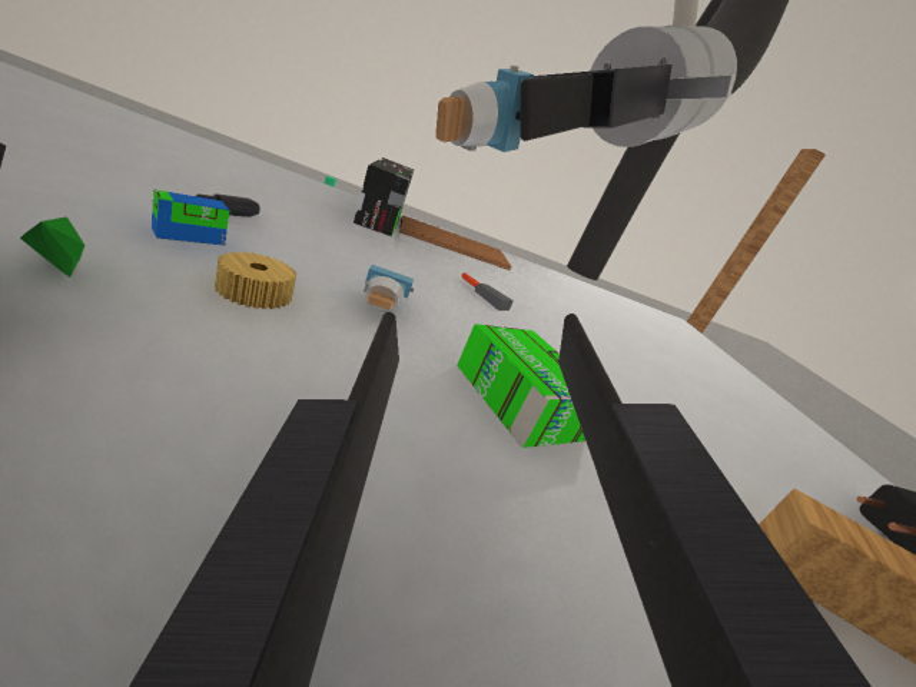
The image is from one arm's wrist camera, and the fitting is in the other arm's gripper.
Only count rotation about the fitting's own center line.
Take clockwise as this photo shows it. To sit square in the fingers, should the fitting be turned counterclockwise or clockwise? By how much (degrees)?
15° counterclockwise
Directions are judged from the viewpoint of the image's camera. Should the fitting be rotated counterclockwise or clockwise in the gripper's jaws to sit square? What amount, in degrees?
15° counterclockwise
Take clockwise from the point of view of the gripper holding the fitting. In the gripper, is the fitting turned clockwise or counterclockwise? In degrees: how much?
15° counterclockwise
